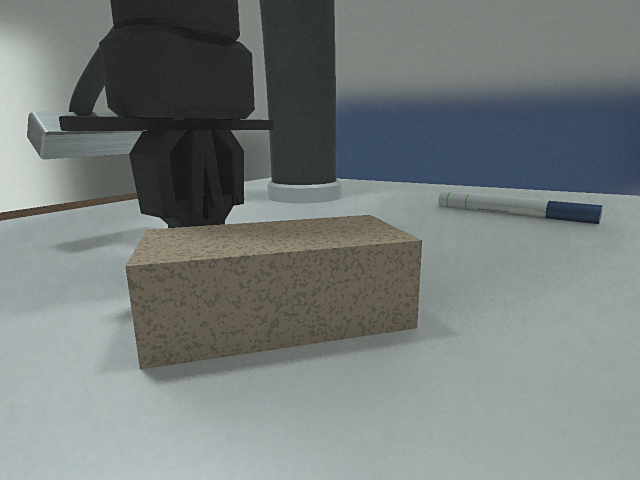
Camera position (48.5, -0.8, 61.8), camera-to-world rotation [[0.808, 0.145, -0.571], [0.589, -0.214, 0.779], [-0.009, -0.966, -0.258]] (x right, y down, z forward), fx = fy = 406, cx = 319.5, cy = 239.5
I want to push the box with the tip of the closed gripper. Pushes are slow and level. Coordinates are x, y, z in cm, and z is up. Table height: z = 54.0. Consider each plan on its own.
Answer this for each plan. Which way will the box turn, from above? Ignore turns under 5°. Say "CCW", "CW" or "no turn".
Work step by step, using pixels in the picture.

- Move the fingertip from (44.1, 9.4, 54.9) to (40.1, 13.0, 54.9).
Center of mass: (277, 277)
Path: (400, 368) to (351, 298)
Looking along the push, its line passes 3.1 cm right of the center of mass.
Pushing on the right turns it counterclockwise.
Answer: CCW

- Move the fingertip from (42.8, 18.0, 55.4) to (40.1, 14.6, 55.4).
Center of mass: (277, 277)
Path: (453, 267) to (370, 276)
The line of the push goes through the center of mass.
That leaves almost no lever to turn it.
Answer: no turn

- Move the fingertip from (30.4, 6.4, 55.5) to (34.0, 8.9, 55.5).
Center of mass: (277, 277)
Path: (81, 284) to (181, 284)
The line of the push goes through the center of mass.
That leaves almost no lever to turn it.
Answer: no turn

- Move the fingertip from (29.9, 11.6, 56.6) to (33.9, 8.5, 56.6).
Center of mass: (277, 277)
Path: (175, 234) to (167, 263)
Looking along the push, its line passes 4.4 cm right of the center of mass.
Pushing on the right turns it counterclockwise.
Answer: CCW

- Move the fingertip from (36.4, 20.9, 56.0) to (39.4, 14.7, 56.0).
Center of mass: (277, 277)
Path: (368, 228) to (359, 262)
Looking along the push, its line passes 3.3 cm left of the center of mass.
Pushing on the left turns it clockwise.
Answer: CW

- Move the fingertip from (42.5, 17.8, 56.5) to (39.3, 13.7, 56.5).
Center of mass: (277, 277)
Path: (449, 246) to (344, 256)
The line of the push goes through the center of mass.
That leaves almost no lever to turn it.
Answer: no turn
